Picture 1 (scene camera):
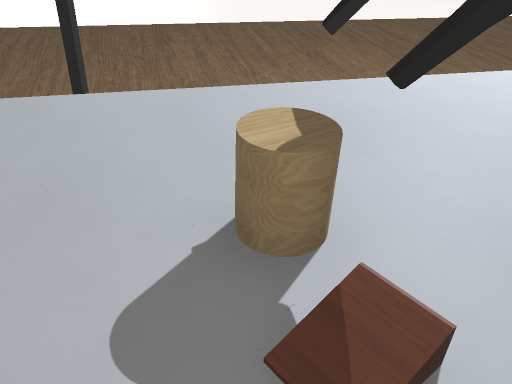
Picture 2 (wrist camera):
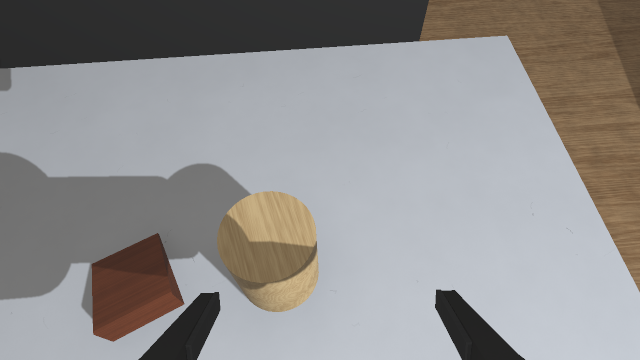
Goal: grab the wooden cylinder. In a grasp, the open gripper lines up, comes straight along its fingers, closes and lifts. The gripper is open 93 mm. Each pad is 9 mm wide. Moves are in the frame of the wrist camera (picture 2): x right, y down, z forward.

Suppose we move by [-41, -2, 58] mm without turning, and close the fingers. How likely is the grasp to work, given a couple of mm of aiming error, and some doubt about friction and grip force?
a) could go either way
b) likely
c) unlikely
a

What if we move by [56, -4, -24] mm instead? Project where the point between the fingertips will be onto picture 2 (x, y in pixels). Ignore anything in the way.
[480, 309]

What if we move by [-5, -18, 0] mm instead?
[315, 257]

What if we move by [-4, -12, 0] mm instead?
[317, 272]
